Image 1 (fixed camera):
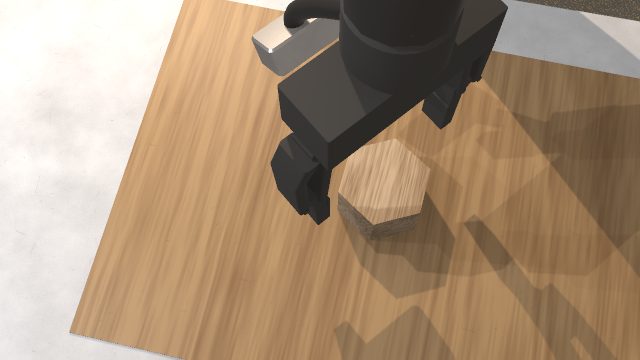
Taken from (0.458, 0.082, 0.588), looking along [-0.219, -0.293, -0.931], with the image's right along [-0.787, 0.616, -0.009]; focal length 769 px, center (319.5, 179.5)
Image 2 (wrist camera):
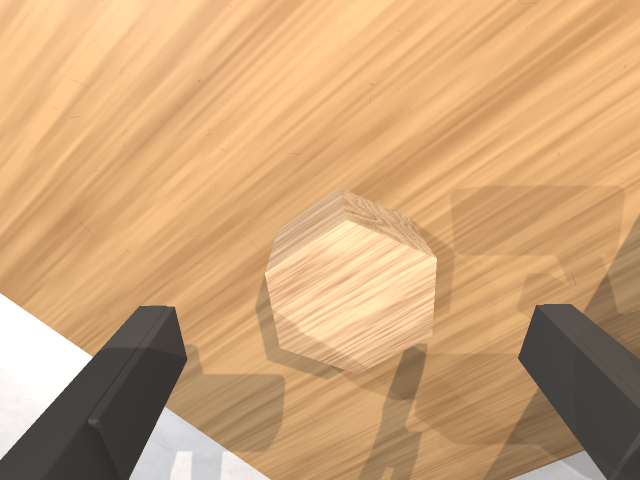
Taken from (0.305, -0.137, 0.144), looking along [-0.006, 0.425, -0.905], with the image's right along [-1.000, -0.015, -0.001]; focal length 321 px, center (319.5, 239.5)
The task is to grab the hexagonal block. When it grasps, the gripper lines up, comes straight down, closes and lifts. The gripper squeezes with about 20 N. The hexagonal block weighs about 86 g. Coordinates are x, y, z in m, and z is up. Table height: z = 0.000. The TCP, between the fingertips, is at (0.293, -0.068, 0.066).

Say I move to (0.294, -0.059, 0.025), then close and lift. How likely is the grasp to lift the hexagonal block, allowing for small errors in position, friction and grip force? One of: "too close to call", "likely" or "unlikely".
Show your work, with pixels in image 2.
Open fingertips: (220, 285) and (464, 284)
Their height above the table: 0.025 m
Way in: clear.
The fingers overlap it by 0.016 m from their tips.
Width at the pads: 0.064 m
Once gripped, the pads press on it head-on.
Weight: about 86 g
Center of mass: (348, 278), 0.001 m horizontally from the middle of where it's gripped
The pads can hold that.
Answer: likely

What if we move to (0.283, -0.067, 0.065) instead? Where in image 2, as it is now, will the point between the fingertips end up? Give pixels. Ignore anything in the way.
(387, 335)

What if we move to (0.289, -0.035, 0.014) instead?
(348, 313)

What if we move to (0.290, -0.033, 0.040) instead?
(350, 355)

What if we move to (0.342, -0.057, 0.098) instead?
(157, 464)

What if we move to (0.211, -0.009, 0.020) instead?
(495, 362)

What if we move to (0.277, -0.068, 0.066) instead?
(407, 333)

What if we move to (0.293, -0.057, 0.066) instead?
(351, 359)
